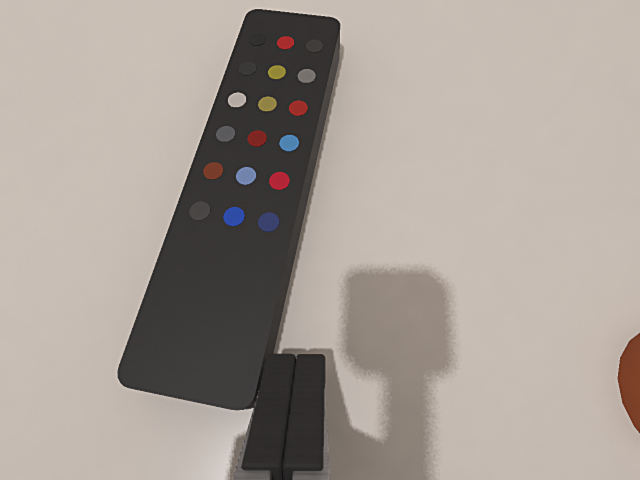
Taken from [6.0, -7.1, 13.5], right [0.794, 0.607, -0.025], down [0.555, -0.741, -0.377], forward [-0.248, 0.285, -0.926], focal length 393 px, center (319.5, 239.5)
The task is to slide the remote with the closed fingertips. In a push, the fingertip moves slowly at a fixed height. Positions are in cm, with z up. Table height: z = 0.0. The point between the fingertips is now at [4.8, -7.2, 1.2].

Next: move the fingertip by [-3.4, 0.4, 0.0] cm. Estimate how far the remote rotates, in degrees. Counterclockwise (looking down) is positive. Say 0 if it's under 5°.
-17
